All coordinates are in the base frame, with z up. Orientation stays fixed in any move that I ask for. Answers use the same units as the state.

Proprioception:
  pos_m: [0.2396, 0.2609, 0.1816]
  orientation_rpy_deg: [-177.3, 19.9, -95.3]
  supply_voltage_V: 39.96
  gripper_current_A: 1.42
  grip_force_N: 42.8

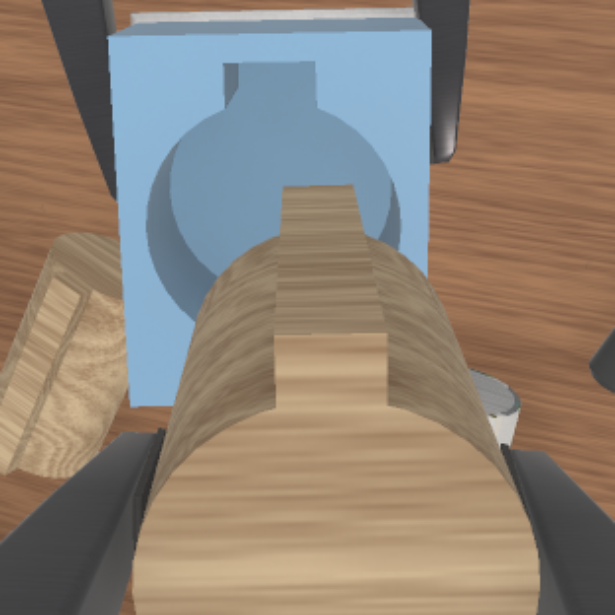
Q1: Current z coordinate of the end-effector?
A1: 0.1816 m
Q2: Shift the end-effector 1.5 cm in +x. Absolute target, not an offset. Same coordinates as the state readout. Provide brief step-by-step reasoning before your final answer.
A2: Now at [0.2396, 0.2609, 0.1816]
Move by [0.0150, 0.0000, 0.0000]
x: 0.2396 + 0.0150 = 0.2546
y: 0.2609 + 0.0000 = 0.2609
z: 0.1816 + 0.0000 = 0.1816
Answer: [0.2546, 0.2609, 0.1816]
